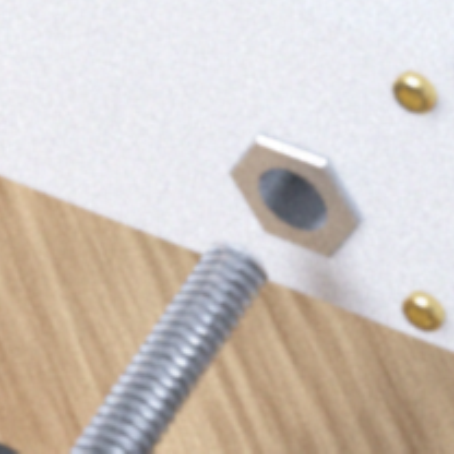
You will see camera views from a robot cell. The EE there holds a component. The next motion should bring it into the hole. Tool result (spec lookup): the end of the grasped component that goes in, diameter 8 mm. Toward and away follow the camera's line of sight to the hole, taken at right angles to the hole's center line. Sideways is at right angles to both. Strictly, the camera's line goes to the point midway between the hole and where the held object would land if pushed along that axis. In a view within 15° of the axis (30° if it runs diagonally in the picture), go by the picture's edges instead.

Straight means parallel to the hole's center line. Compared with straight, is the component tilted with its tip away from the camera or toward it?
It's tilted with its tip toward the camera.
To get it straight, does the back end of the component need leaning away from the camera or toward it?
Toward the camera
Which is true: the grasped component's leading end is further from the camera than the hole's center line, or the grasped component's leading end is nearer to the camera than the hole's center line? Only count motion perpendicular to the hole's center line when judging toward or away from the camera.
Further
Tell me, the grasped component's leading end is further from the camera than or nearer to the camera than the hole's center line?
Further
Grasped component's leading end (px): (241, 260)
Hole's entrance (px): (292, 199)
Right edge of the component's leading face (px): (269, 279)
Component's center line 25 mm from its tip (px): (122, 436)
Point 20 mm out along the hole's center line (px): (198, 313)
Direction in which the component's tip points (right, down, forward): [0.45, -0.69, 0.57]
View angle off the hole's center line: 53.9 degrees
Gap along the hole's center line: 9.8 mm
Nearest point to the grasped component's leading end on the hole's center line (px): (247, 254)
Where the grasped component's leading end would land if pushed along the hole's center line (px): (286, 205)
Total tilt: 12.2 degrees
